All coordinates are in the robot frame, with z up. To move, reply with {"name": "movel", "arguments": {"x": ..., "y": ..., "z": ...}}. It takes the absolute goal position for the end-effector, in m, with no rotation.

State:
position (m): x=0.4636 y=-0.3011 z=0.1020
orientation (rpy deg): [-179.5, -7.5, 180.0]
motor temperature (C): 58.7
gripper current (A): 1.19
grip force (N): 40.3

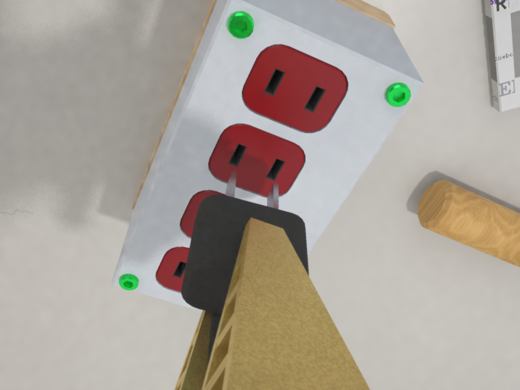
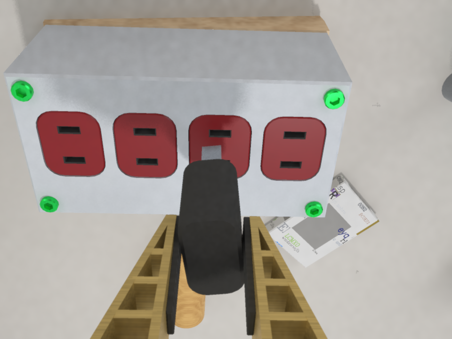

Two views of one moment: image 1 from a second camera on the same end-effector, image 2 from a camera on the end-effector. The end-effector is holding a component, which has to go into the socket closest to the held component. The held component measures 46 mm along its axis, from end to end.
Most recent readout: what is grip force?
40.3 N
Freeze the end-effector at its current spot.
{"name": "movel", "arguments": {"x": 0.4636, "y": -0.3011, "z": 0.1020}}
